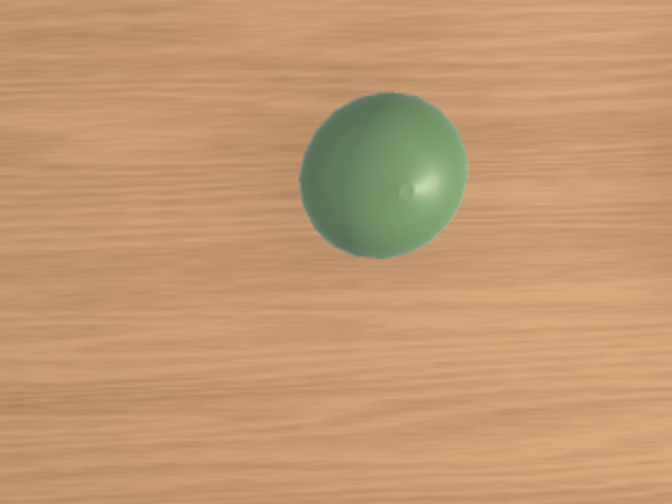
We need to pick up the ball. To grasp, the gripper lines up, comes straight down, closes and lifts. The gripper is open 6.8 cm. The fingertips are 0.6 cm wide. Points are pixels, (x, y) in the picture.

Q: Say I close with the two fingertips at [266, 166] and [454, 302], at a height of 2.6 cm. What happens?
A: It slips out as the fingers close.
